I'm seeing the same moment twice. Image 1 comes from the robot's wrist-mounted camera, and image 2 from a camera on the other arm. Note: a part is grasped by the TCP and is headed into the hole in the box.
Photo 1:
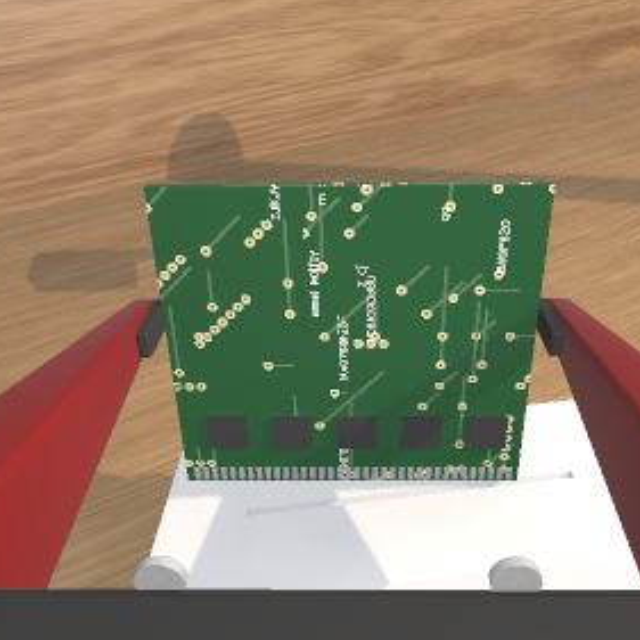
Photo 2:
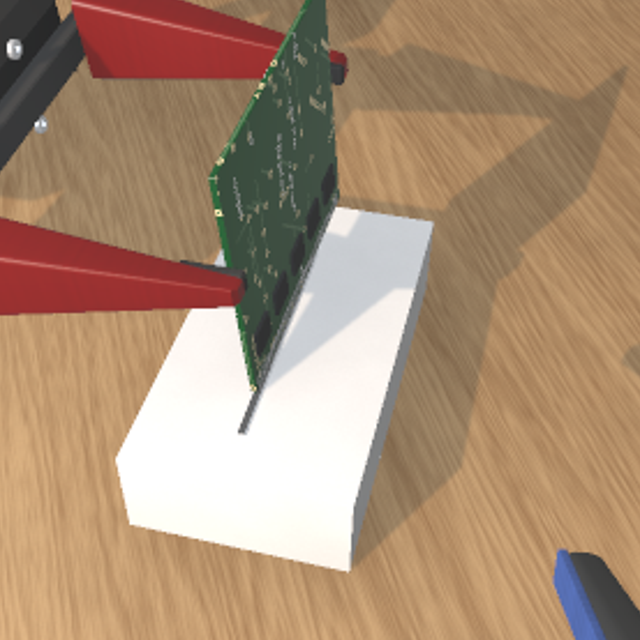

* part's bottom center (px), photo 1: [352, 478]
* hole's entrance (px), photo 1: [408, 493]
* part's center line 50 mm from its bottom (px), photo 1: [349, 277]
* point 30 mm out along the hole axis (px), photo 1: [396, 379]
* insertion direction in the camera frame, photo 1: [0.12, 0.90, 0.43]
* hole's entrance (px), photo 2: [283, 331]
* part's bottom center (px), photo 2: [298, 287]
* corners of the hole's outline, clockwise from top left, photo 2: [312, 246], [320, 248], [247, 432], [237, 430]
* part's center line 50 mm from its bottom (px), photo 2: [280, 136]
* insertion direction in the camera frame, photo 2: [0.00, 0.68, 0.74]
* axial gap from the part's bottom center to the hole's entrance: 5 mm
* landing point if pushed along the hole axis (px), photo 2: [298, 302]
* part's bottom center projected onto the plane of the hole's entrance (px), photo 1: [354, 496]

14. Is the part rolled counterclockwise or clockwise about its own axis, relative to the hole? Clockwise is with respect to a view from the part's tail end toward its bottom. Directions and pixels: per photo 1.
clockwise

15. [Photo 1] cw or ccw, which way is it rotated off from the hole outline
cw

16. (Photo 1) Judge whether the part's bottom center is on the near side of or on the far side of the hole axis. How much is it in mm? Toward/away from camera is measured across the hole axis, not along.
far side, 1 mm

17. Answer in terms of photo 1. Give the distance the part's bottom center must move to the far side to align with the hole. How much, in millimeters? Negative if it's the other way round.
-1

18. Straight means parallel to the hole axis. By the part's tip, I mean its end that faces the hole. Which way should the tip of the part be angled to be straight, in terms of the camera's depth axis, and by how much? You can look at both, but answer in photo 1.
Toward the camera, 3.4°

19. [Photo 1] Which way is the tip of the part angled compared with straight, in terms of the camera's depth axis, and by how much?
Away from the camera, 3.4°

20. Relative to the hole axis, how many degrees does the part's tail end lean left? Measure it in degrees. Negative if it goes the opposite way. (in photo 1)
-6.0

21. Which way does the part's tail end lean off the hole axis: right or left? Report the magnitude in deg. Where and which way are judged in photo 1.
right, 6.0 degrees

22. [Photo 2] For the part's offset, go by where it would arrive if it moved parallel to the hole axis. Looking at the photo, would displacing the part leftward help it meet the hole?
Yes

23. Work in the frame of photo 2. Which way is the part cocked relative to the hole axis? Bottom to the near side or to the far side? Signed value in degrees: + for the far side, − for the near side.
4.9

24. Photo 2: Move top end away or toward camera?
away
